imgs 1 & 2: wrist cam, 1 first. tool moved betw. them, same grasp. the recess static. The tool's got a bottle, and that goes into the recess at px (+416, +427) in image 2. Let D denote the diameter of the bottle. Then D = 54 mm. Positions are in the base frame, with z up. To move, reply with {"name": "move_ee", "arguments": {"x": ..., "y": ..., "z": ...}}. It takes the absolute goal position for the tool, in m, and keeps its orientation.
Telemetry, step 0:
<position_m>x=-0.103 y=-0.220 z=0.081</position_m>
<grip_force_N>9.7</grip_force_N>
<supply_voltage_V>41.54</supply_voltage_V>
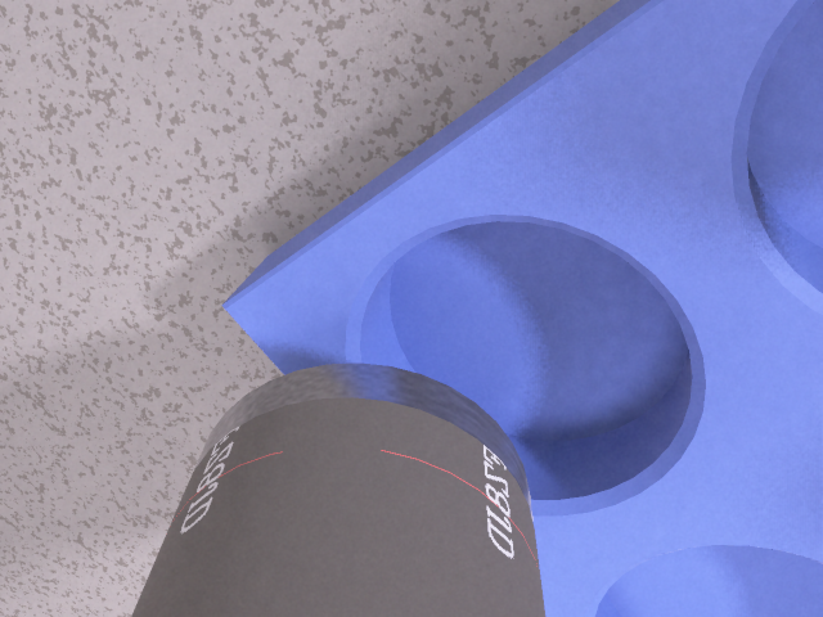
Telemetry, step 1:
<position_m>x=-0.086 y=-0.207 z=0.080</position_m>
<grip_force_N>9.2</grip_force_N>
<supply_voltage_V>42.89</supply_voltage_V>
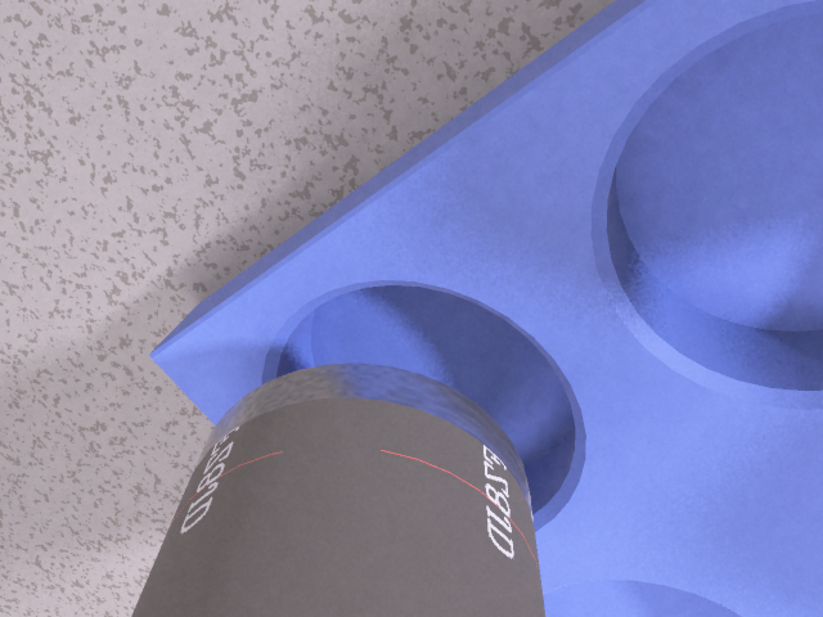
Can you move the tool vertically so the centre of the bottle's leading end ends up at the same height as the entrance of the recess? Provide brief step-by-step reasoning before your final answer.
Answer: Now at x=-0.086 y=-0.207 z=0.080
Move by x=0.000 y=0.000 z=-0.016
x: -0.086 + 0.000 = -0.086
y: -0.207 + 0.000 = -0.207
z: 0.080 - 0.016 = 0.064
Answer: {"name": "move_ee", "arguments": {"x": -0.086, "y": -0.207, "z": 0.064}}
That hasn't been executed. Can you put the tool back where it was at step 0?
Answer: {"name": "move_ee", "arguments": {"x": -0.103, "y": -0.220, "z": 0.081}}
